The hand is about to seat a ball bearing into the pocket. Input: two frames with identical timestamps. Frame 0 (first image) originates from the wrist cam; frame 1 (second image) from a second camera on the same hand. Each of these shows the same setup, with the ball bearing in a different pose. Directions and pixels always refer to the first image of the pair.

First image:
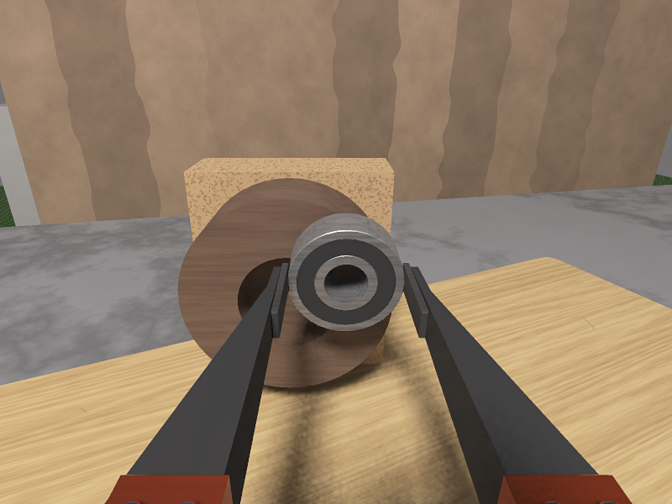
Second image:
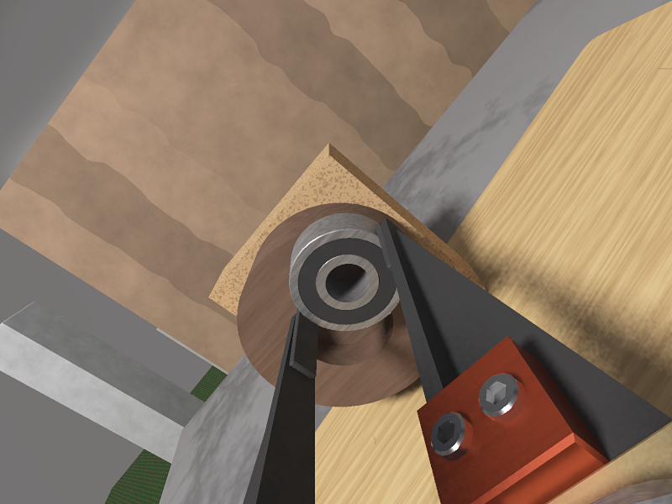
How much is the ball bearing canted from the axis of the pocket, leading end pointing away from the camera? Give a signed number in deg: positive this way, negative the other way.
-3
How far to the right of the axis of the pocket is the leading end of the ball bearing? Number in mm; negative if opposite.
21.1
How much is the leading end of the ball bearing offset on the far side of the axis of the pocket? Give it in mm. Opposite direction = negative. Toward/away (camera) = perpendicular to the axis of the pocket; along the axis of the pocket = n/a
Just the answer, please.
-21.0
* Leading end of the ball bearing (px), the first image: (344, 263)
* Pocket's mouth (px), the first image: (288, 303)
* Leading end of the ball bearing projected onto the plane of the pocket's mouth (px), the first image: (344, 260)
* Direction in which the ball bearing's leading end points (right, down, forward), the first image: [0.00, -0.43, 0.90]
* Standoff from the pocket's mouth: 2.6 mm

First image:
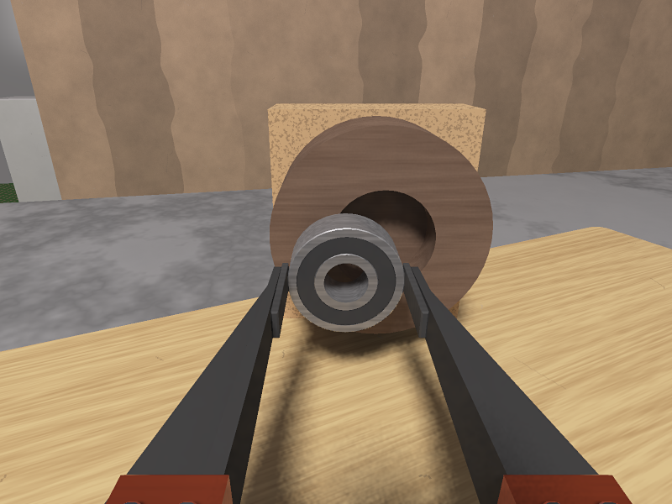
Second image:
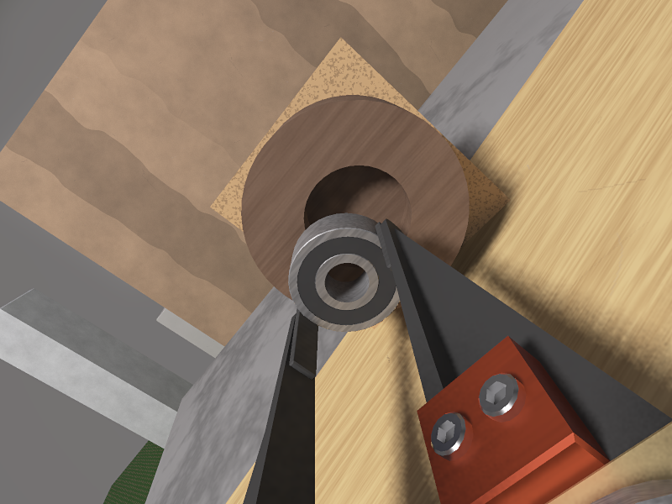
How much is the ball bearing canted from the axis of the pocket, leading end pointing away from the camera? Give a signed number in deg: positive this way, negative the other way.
0
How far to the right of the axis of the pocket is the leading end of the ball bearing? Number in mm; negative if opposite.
-16.2
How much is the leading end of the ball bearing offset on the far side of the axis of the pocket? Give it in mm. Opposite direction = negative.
3.5
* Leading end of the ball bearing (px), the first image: (344, 264)
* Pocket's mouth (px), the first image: (383, 241)
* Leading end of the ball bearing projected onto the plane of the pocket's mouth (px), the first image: (344, 257)
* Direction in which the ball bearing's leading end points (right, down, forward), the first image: [0.00, -0.39, 0.92]
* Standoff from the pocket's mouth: 6.5 mm

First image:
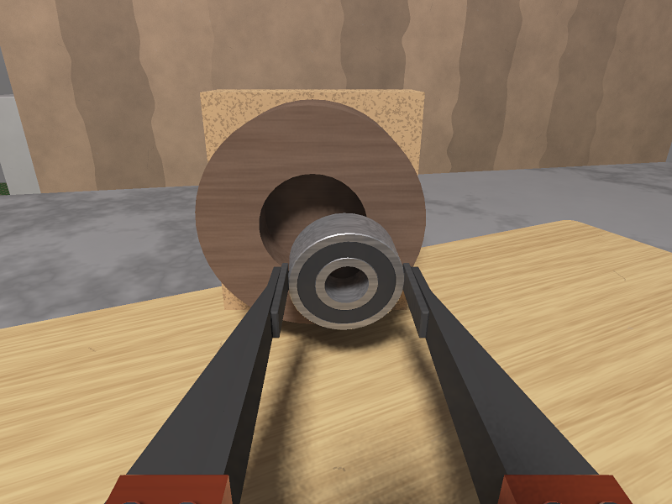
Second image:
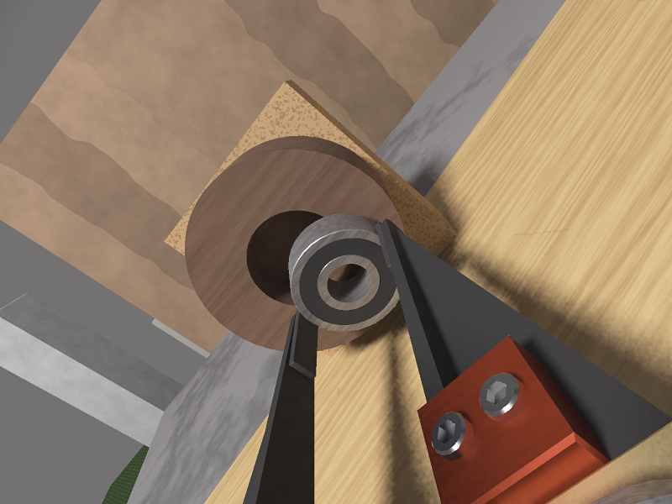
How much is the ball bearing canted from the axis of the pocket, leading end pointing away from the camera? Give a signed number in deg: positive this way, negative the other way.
-7
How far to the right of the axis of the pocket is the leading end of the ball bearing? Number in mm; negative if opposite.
11.4
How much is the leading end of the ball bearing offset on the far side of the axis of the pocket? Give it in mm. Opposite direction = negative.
12.3
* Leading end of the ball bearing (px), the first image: (342, 261)
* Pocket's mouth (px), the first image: (313, 227)
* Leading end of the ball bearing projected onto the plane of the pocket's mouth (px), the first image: (342, 257)
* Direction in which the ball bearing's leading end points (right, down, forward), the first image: [-0.06, -0.49, 0.87]
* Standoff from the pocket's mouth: 3.8 mm

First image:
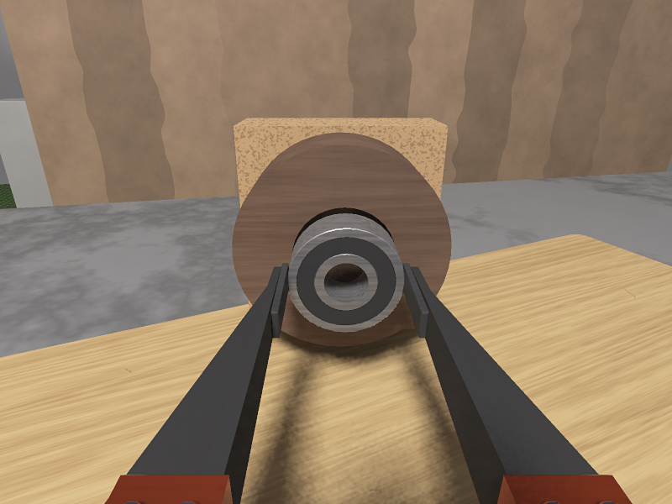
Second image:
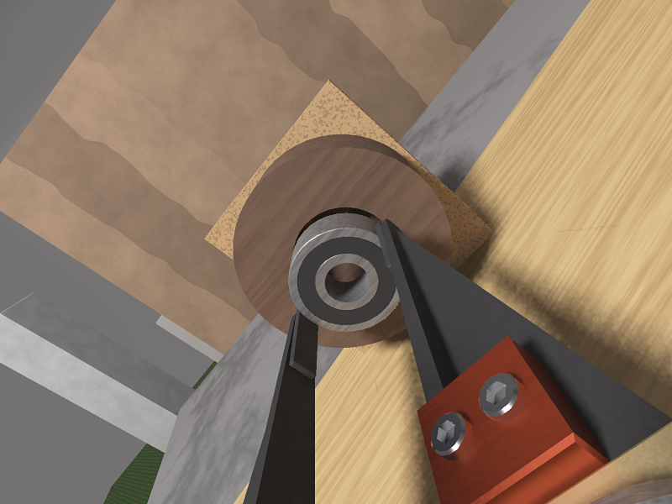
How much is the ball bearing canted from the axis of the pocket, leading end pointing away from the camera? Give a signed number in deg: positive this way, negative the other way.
0
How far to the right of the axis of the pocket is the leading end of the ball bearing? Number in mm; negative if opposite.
0.0
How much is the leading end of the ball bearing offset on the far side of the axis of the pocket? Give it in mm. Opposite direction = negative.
-0.1
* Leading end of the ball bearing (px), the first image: (344, 264)
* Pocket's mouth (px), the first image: (344, 257)
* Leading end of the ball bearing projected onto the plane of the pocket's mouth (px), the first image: (344, 256)
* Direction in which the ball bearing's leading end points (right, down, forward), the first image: [0.00, -0.39, 0.92]
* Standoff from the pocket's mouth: 6.8 mm

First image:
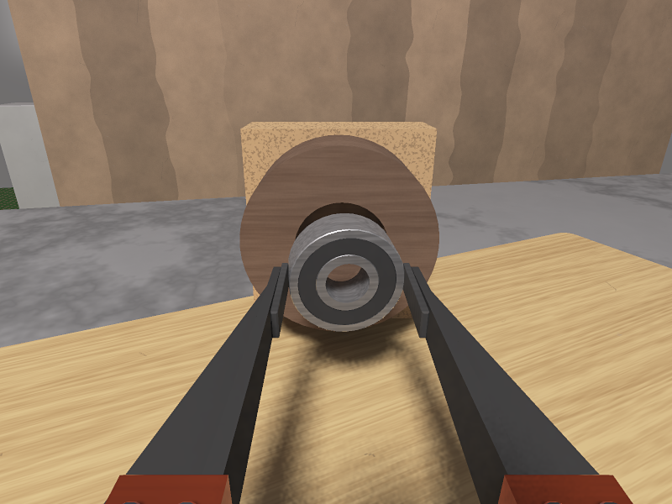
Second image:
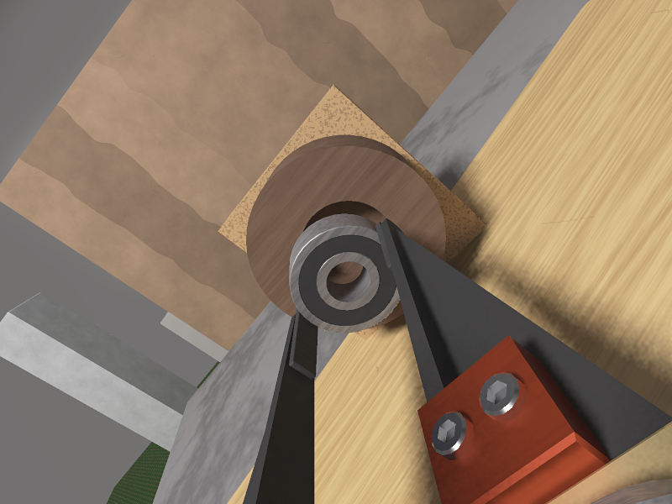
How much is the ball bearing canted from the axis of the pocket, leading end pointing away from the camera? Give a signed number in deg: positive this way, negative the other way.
-3
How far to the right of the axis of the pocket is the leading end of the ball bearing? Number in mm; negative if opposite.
-0.3
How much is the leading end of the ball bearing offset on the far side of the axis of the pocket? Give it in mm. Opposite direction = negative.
-3.1
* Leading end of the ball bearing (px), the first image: (341, 263)
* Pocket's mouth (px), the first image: (341, 248)
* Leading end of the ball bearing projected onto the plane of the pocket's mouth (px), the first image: (340, 241)
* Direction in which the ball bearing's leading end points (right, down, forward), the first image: [-0.10, -0.41, 0.90]
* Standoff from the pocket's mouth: 23.1 mm

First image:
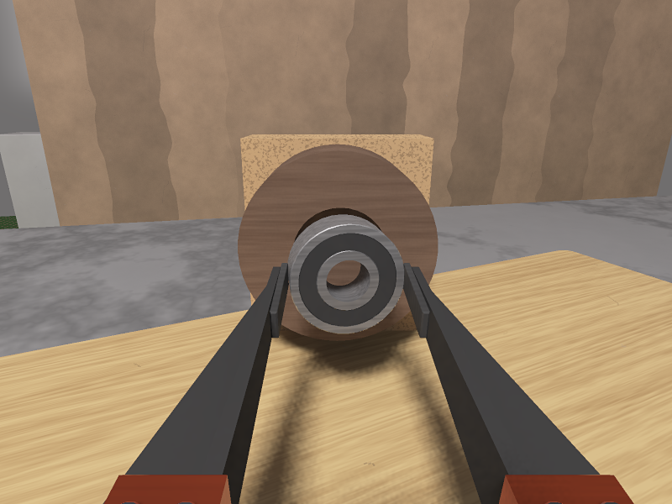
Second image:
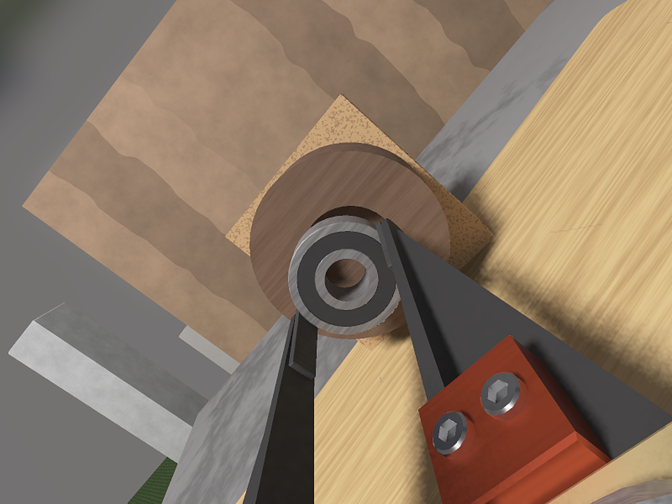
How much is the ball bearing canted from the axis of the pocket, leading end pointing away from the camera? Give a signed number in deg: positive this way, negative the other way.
1
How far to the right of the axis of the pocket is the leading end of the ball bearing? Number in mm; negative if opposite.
-0.1
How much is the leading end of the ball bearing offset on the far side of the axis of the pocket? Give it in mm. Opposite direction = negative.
-2.5
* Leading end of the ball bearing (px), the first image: (340, 266)
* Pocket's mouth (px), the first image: (340, 254)
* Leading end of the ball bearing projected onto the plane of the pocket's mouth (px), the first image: (339, 248)
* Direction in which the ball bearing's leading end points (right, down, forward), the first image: [-0.14, -0.28, 0.95]
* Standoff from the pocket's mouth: 21.6 mm
